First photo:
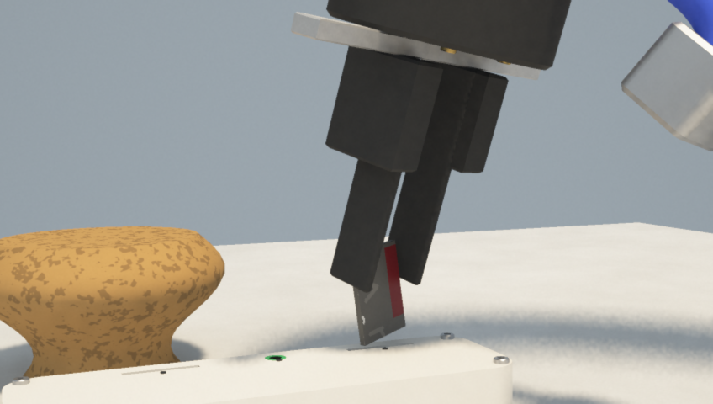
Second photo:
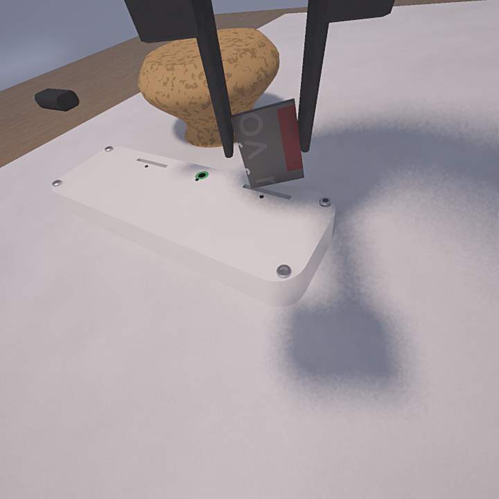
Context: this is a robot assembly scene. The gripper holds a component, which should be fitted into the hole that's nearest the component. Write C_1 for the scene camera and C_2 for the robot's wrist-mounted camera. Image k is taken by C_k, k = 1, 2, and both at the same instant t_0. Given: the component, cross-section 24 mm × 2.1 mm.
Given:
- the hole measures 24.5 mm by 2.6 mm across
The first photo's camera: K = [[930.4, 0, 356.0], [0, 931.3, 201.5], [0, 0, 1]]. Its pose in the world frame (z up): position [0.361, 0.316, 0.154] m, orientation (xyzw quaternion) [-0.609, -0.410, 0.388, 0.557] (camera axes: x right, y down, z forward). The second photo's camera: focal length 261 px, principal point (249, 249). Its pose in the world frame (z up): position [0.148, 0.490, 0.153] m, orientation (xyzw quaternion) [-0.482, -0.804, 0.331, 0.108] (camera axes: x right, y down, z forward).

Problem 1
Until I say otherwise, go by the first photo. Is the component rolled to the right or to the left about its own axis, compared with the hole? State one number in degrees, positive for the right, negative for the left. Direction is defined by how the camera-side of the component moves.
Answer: +30
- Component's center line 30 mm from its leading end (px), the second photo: (262, 113)
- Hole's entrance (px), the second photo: (266, 191)
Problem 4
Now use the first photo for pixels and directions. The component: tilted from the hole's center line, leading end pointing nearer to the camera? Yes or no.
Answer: No
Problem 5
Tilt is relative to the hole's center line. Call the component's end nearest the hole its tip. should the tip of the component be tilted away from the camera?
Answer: no
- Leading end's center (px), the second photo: (277, 182)
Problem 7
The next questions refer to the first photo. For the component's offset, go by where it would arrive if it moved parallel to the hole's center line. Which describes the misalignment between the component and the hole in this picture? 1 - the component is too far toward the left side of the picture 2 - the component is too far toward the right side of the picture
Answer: 2
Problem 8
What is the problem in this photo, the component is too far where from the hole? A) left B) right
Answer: B
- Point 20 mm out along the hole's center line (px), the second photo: (261, 150)
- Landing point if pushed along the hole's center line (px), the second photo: (277, 187)
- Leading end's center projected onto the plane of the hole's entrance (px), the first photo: (383, 342)
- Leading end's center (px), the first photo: (383, 335)
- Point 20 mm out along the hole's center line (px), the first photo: (379, 289)
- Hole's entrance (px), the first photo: (380, 346)
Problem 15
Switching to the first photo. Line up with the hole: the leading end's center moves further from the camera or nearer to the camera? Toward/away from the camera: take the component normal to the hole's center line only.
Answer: Nearer
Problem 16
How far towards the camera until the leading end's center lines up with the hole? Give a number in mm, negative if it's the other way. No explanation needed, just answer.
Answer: +6
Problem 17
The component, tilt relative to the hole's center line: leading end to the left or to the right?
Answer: Right
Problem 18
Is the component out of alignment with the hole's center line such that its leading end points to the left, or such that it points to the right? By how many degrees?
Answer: Right, 6°
